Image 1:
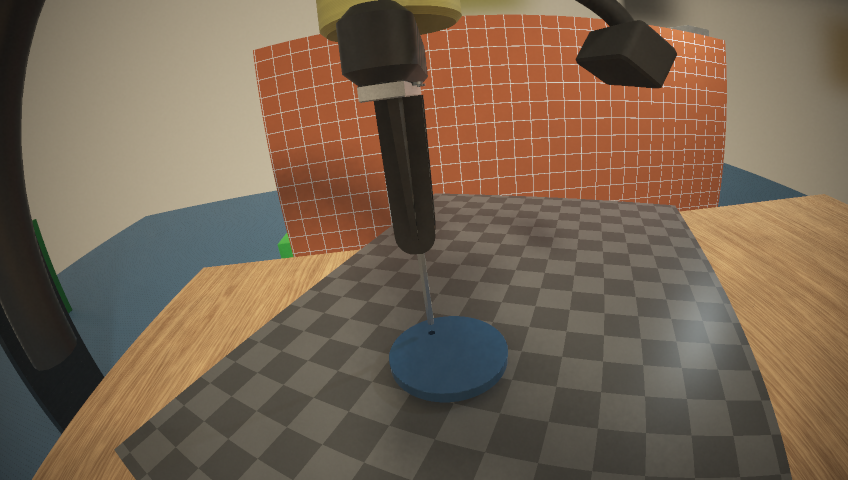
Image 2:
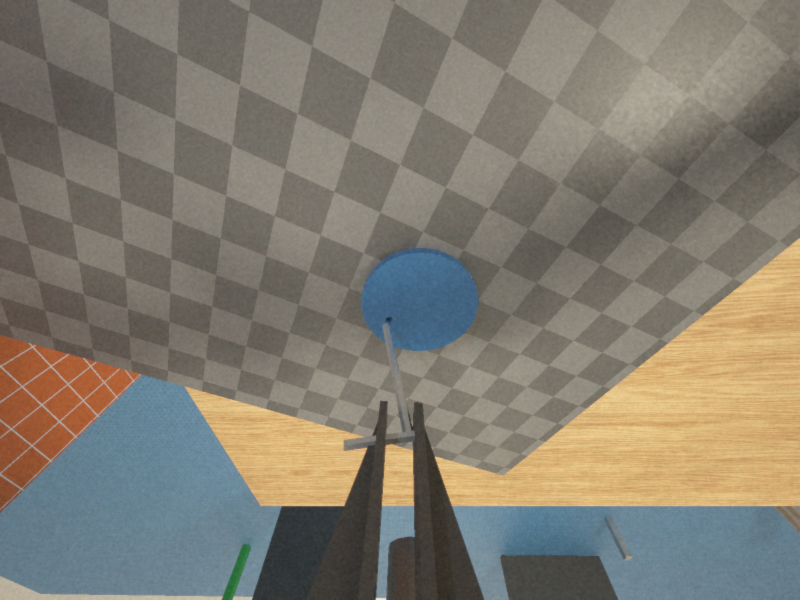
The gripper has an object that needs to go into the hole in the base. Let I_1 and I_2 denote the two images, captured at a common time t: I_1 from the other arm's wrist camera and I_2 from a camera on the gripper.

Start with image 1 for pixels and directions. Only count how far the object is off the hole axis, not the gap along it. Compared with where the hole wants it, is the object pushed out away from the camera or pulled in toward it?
Pushed out
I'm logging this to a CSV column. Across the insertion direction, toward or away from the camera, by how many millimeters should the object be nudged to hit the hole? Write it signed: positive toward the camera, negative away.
1.6
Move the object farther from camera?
No
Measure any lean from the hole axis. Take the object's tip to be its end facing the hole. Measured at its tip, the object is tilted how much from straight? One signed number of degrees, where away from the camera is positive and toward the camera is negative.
+10.6°
